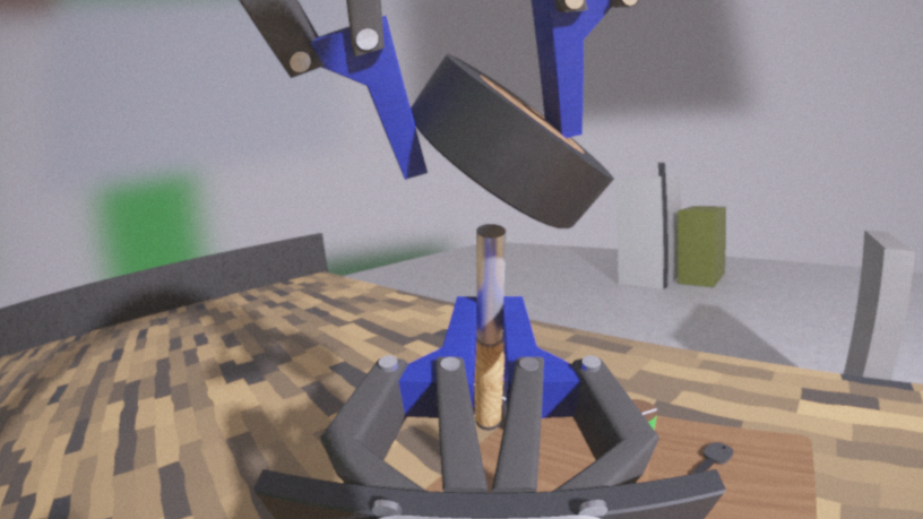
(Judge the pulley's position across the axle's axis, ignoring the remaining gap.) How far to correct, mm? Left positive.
0.7 mm
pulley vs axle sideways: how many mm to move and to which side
0.7 mm, left
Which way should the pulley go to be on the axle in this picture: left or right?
left
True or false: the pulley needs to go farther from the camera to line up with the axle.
False
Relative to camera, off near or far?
Far
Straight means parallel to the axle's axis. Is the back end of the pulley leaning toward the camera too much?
No
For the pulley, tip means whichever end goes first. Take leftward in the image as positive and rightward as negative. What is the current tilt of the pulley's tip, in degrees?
34.7°
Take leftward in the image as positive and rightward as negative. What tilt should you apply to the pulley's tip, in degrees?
-34.7°
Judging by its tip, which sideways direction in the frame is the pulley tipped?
Left
